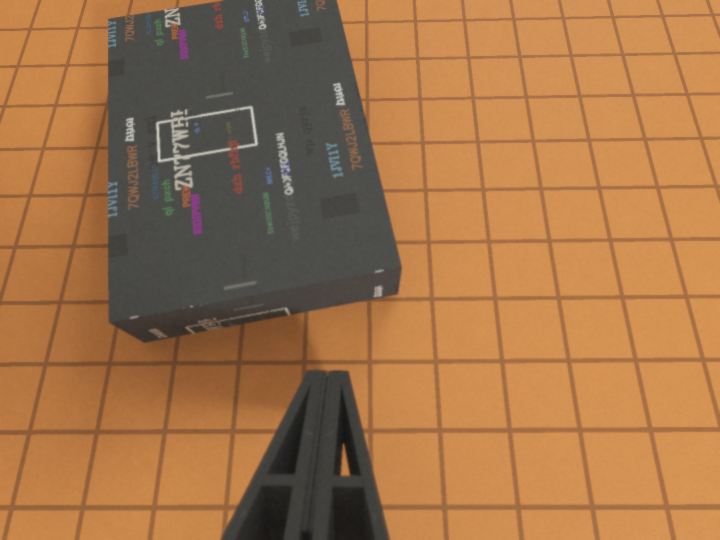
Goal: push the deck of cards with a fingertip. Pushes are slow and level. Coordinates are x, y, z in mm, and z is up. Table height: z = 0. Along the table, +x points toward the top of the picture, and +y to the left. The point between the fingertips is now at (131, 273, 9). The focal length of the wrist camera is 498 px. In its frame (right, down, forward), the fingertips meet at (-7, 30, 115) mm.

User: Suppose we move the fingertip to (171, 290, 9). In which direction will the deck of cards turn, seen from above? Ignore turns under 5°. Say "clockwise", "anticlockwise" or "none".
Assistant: none
